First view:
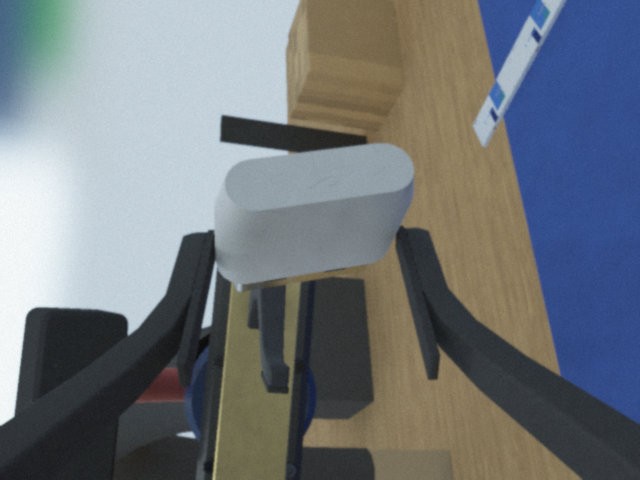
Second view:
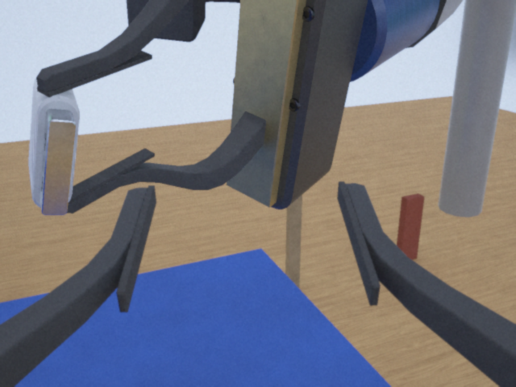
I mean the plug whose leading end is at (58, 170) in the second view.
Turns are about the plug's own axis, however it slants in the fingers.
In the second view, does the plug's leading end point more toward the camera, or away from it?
toward
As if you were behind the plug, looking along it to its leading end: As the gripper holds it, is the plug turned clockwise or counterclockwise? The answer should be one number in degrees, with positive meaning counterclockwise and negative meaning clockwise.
12
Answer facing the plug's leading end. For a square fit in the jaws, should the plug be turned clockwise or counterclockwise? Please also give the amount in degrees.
counterclockwise, 12°
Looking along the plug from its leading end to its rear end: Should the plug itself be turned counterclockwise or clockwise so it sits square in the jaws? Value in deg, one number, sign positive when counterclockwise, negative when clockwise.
12
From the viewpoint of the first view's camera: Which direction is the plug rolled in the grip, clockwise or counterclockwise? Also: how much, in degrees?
counterclockwise, 12°
